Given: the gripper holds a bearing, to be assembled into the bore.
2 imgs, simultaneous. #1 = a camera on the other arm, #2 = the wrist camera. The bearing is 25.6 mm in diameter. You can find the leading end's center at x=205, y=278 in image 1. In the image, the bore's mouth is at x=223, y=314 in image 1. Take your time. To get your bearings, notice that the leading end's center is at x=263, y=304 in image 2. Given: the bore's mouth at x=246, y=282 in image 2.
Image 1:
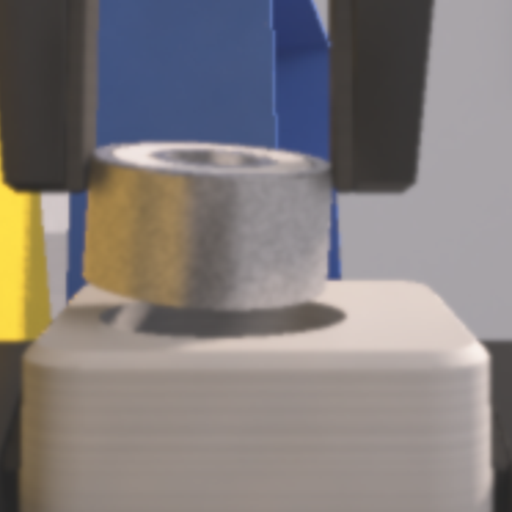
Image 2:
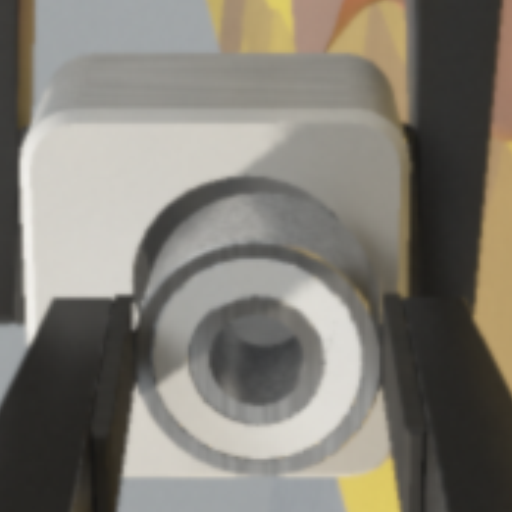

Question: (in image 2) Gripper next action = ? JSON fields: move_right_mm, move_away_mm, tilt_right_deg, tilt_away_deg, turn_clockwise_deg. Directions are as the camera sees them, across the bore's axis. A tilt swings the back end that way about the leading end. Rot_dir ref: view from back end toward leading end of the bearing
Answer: {"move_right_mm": -1.9, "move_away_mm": -0.6, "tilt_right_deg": 4, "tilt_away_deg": 5, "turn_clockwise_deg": 0}
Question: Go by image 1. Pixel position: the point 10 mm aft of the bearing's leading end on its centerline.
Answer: x=211, y=182
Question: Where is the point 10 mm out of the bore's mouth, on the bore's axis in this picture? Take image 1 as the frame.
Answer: x=223, y=216
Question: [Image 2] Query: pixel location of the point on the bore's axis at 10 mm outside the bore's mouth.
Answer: x=245, y=330
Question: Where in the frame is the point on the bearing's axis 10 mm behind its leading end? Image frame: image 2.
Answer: x=258, y=348
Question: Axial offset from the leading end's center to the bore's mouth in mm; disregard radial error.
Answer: 3.6 mm
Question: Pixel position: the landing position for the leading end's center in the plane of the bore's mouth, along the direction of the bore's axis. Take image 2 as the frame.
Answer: x=263, y=287
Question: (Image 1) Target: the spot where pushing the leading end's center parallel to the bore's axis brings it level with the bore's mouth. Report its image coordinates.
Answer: x=204, y=313
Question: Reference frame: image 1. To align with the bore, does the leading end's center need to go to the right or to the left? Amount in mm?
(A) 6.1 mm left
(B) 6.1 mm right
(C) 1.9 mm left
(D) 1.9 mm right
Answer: D
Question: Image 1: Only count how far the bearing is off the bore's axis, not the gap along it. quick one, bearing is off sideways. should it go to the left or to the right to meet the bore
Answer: to the right
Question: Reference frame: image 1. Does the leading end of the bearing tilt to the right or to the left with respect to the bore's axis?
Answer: Left
